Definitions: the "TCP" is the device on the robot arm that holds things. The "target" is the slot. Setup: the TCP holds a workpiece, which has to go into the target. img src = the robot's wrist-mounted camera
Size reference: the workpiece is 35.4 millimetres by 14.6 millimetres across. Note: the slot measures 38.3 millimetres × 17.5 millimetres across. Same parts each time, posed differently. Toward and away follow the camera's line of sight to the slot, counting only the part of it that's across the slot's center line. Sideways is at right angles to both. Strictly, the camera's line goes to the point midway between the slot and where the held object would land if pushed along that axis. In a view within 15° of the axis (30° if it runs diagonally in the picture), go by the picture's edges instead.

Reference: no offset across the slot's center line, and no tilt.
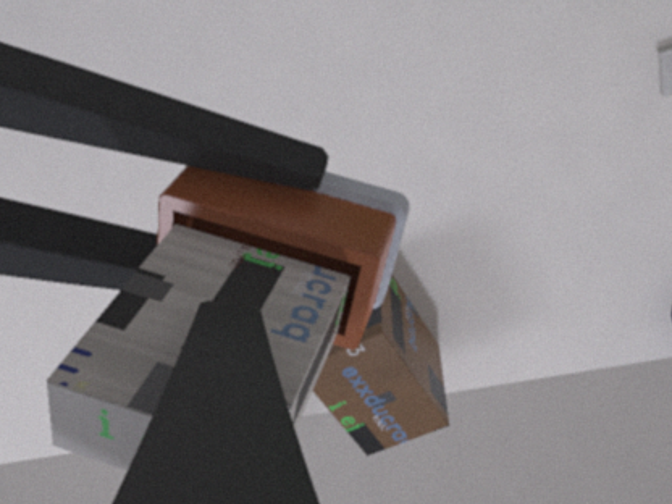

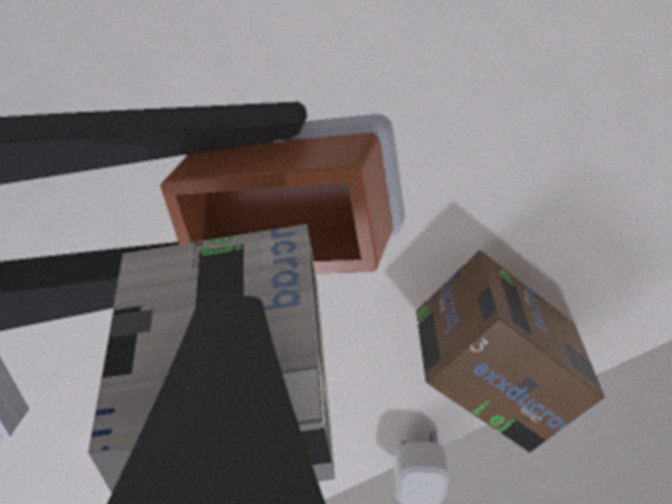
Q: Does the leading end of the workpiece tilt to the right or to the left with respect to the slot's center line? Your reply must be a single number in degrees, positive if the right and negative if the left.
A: -19
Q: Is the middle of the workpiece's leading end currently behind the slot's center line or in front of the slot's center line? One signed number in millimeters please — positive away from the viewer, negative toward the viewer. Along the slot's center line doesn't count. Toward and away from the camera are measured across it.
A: +2
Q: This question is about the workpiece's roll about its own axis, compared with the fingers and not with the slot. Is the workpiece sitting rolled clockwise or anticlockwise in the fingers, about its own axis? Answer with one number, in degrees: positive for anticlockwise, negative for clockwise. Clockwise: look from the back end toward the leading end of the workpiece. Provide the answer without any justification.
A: +18

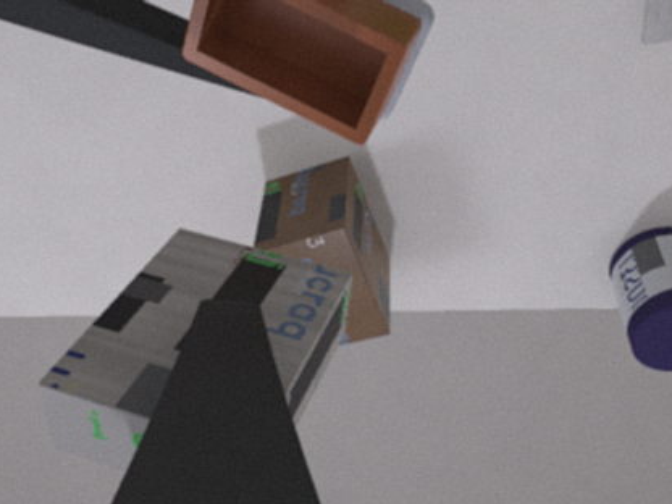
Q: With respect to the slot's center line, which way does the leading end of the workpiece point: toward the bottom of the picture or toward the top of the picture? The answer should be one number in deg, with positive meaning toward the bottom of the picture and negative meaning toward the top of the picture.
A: -1
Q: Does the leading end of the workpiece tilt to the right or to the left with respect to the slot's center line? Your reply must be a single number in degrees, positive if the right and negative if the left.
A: +2
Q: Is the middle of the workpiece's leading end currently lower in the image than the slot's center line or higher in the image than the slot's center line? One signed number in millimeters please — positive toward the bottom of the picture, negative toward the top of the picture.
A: +31
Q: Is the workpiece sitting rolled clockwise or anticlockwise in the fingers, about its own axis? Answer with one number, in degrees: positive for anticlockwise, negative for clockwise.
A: +5

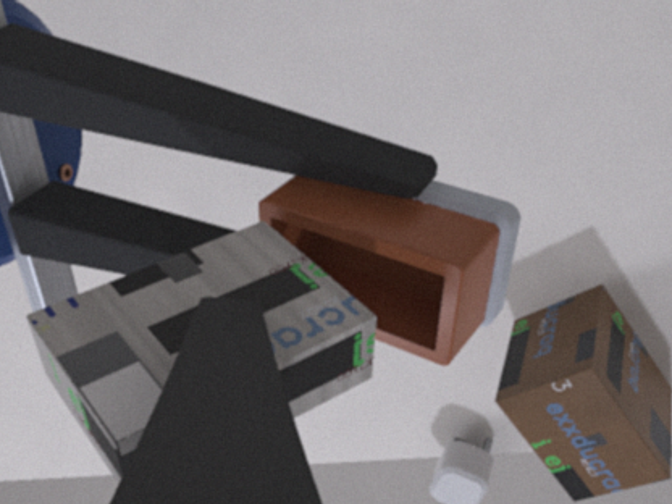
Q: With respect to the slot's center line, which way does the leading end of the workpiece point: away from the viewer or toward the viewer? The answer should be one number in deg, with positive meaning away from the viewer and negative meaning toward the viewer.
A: -15
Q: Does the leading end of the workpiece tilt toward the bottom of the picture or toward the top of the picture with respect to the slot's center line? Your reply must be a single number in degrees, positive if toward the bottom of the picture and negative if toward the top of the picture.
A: +16
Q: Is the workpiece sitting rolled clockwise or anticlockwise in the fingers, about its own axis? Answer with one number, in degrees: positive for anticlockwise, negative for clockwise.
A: +4
